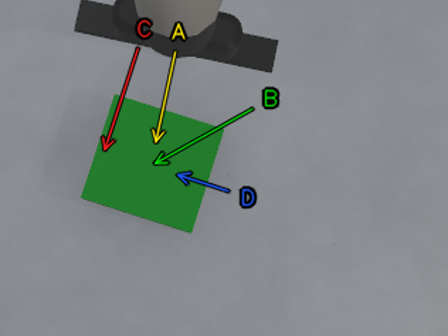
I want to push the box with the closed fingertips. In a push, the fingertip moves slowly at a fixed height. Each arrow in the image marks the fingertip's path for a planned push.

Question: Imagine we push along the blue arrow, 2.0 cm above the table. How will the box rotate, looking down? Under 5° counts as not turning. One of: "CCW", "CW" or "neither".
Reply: neither
